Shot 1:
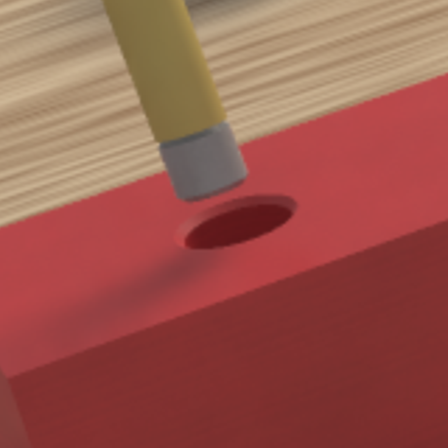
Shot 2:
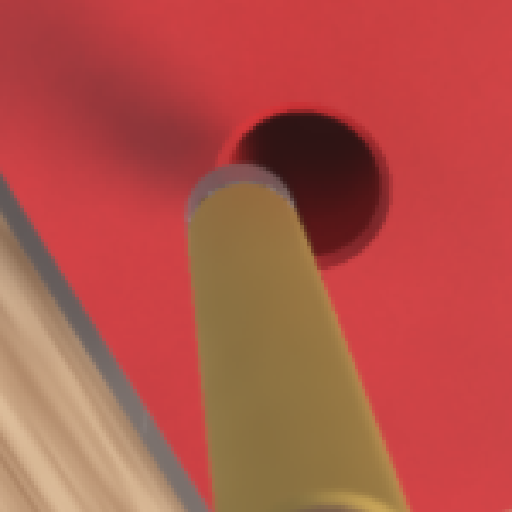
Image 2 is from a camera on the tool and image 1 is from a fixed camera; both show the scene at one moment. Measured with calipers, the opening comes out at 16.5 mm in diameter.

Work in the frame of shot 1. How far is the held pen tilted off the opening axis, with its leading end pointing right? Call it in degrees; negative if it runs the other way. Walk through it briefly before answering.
Leading end at (214,191)
20 mm back along its center line: (166,64)
If it were straight, that would be at (175,68)
The difference has a component of 7.0 px left
At about 7.01 px/mm, that's 7.0 / 7.01 = 1.0 mm
Its back end leans asin(1.0 / 20) = 3° that way, so its leading end points right
=> 3
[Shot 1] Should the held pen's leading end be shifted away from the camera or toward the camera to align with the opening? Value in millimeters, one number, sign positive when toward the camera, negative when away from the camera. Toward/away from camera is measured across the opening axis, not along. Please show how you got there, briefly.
Shot 1: leading end at (214,191), opening at (236,221)
Shot 2: leading end at (238,214), opening at (301,188)
Let g be the gap along the axis, d the offset away from shot 1's camera, and s the offset to the right in shot 1
s ≈ -1.6 mm
In shot 1 it looks 5.0 mm out along the axis: 0.94 g + 0.35 d = 5.0
In shot 2 it looks -5.5 mm across the axis (right is positive): 0.84 d + 0.54 s = -5.5
Solving: g = 7.4 mm, d = -5.5 mm
=> -5.5
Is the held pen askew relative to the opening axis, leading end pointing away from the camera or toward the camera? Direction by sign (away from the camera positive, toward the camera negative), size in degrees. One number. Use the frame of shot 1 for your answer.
-12
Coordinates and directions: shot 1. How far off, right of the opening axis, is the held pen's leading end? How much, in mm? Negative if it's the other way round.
-1.6
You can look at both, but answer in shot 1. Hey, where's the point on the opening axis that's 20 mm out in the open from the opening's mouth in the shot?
(197,100)
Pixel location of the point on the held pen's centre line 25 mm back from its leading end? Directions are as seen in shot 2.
(255,283)
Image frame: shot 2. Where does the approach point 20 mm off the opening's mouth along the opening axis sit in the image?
(283,260)
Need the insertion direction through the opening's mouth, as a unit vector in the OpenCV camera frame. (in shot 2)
[0.15, -0.37, 0.92]
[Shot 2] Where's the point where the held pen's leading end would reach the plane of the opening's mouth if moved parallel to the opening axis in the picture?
(247,189)
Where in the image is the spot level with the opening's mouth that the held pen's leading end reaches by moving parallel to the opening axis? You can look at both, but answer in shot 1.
(229,236)
